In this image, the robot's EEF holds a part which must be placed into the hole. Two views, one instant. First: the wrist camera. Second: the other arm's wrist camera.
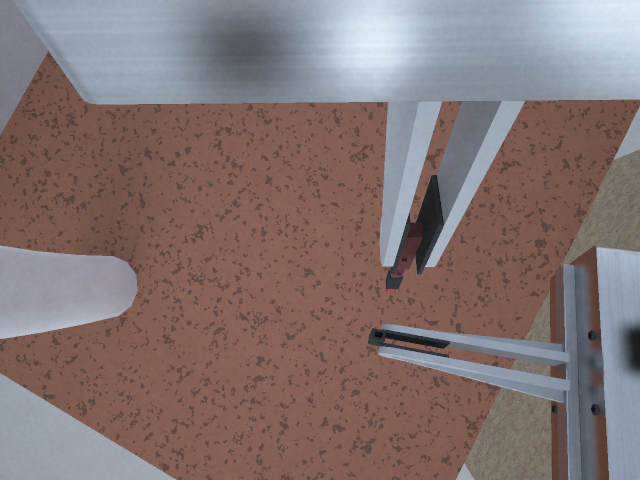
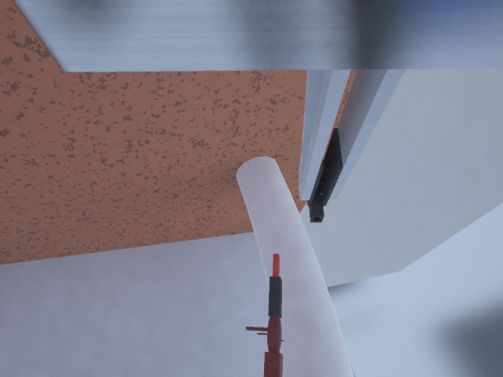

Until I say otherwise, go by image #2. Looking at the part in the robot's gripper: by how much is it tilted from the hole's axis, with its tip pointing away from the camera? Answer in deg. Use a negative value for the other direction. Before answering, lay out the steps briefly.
If it were straight, the part would be seen about 70° from end-on
It's seen about 71° from end-on
Its rear end leans 71 - 70 = 1° away from the camera, so its tip points toward the camera
Final answer: -1

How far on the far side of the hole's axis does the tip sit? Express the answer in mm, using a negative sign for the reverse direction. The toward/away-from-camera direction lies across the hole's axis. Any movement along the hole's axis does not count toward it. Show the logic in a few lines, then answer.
Tip at [276, 255], hole at [317, 219]
Gap along the axis ≈ 18.5 mm
Pushed straight in, it lands at [275, 218]
Its miss has a component of 3.2 px toward the camera
Scale that way ≈ 0.94 px/mm
Offset = 3.2 / 0.94 = 3.4 mm
Final answer: -3.4

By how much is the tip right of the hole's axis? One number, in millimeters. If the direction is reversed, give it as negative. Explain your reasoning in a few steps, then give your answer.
Tip at [276, 255], hole at [317, 219]
Gap along the axis ≈ 18.5 mm
Pushed straight in, it lands at [275, 218]
Its miss has a component of 41.1 px left
Scale that way ≈ 2.11 px/mm
Offset = 41.1 / 2.11 = 19.5 mm
Final answer: -19.5
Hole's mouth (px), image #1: [378, 334]
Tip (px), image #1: [389, 290]
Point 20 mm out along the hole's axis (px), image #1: [382, 328]
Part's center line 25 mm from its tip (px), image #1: [395, 274]
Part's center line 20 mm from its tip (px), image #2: [275, 301]
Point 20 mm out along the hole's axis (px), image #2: [321, 259]
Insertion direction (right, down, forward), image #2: [0.02, -0.85, 0.53]
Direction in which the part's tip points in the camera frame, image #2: [0.07, -0.86, 0.51]
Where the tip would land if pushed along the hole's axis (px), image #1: [385, 299]
